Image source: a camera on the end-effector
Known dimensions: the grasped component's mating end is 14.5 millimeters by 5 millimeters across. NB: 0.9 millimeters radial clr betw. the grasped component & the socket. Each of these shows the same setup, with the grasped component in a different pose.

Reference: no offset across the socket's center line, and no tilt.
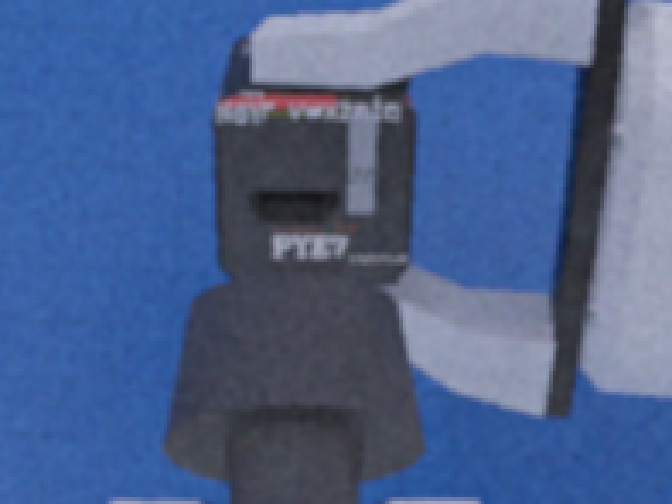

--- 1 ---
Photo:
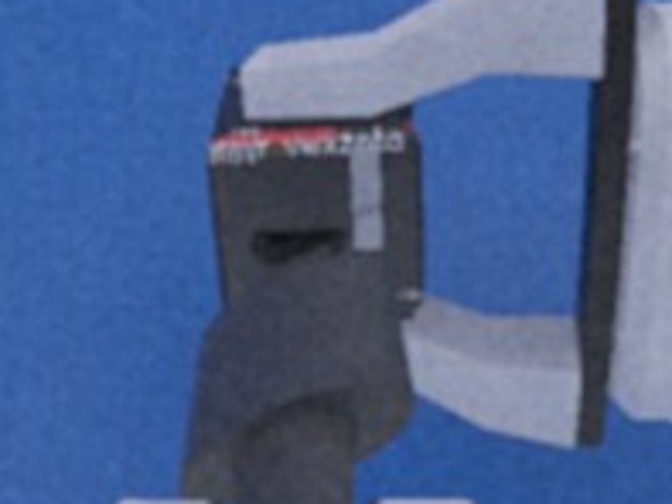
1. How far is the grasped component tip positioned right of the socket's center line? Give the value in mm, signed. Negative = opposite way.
-1
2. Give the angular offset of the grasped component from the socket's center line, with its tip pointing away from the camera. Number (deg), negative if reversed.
0
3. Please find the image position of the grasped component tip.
(294, 275)

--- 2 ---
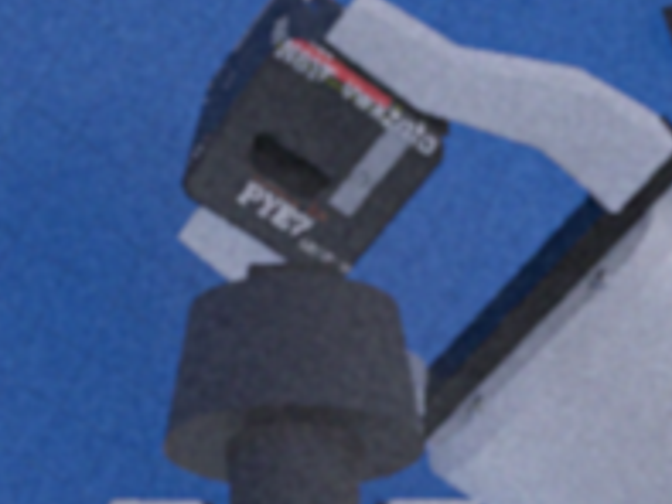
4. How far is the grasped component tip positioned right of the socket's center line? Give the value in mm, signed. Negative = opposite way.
2
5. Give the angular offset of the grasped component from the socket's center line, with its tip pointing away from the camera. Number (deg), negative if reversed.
3
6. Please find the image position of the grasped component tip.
(294, 275)

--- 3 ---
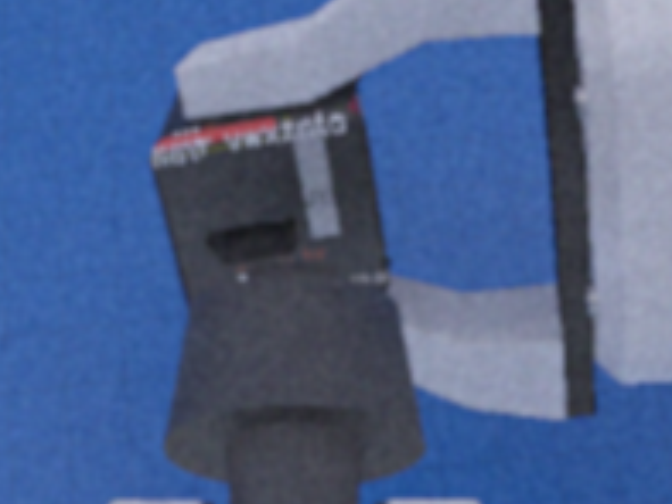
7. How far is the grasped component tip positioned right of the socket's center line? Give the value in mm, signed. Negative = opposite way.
7
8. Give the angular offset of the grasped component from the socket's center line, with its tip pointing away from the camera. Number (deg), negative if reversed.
0
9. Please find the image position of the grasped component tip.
(294, 276)

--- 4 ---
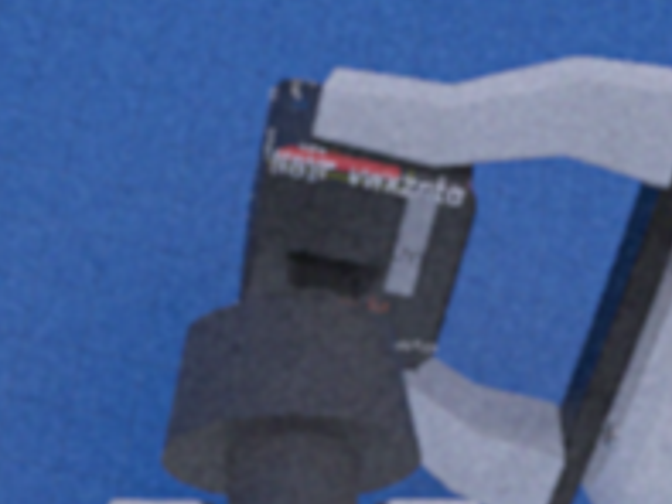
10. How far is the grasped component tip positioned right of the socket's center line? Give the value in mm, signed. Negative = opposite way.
-7
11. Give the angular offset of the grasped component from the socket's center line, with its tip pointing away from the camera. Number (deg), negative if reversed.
2
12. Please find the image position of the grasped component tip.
(289, 304)

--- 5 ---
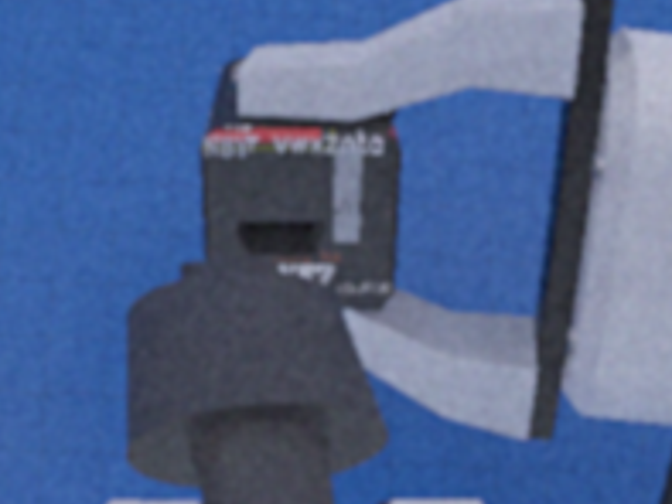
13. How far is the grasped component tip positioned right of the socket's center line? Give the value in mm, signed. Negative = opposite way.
-8
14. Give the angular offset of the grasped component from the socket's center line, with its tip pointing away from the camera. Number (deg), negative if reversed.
1
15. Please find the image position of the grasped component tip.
(227, 273)

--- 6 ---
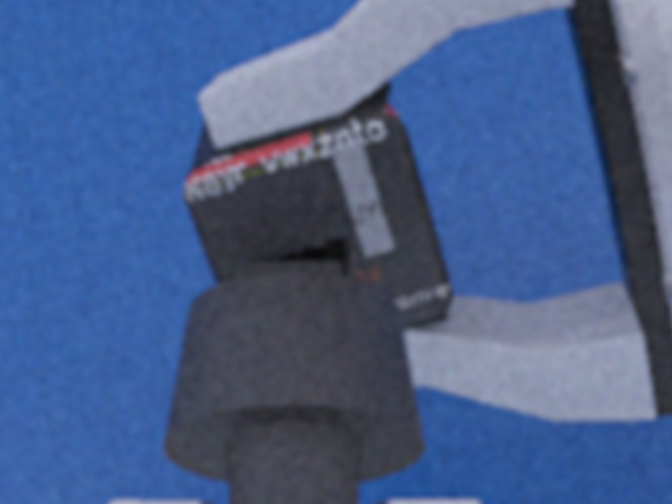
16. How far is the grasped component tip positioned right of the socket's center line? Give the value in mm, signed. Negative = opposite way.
-2
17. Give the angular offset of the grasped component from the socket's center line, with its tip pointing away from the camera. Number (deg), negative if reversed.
-6
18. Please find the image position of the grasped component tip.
(294, 275)

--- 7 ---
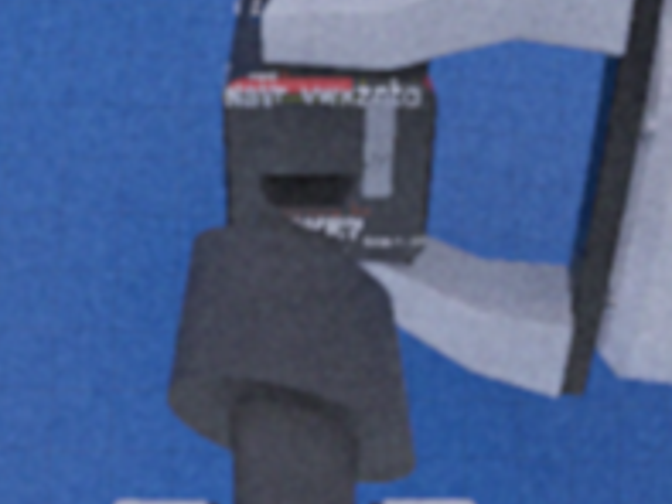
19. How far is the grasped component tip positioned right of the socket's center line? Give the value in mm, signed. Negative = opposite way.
-2
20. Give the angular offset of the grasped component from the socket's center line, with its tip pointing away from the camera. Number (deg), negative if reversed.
2
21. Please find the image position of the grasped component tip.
(294, 235)
